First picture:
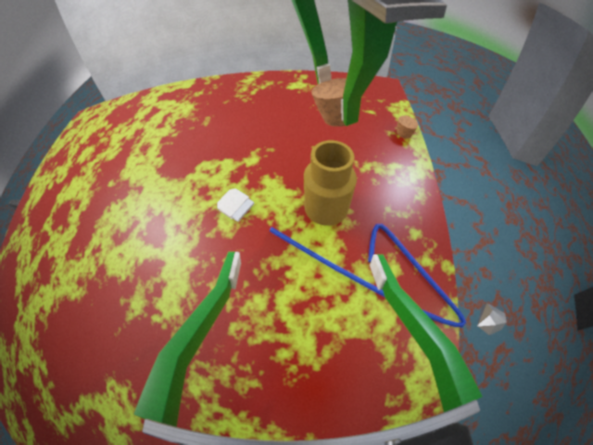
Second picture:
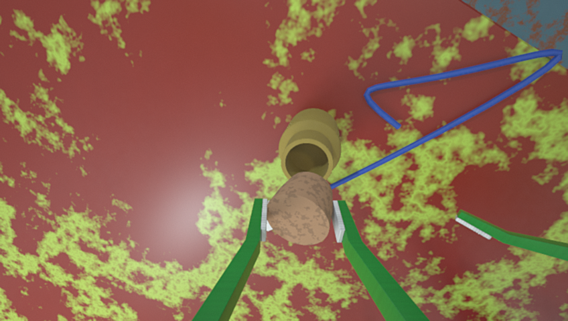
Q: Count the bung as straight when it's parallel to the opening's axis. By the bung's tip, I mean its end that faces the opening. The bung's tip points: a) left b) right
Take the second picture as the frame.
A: b
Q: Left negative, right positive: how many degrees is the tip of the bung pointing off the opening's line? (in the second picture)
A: 10°
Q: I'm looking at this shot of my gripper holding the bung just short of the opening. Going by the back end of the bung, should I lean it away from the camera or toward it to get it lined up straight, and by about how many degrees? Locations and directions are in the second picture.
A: Toward the camera, 12°
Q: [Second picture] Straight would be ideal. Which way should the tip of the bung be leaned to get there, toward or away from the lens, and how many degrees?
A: Away from the lens, 12°
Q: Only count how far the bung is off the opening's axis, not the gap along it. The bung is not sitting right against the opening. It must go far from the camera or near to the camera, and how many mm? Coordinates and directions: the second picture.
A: Far from the camera, by 1.8 mm.
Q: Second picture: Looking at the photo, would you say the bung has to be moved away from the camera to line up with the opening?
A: Yes
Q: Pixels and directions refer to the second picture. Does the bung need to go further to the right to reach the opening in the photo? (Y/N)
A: N
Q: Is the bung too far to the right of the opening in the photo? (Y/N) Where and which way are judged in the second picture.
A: Y
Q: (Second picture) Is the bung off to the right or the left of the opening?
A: It's off to the right.
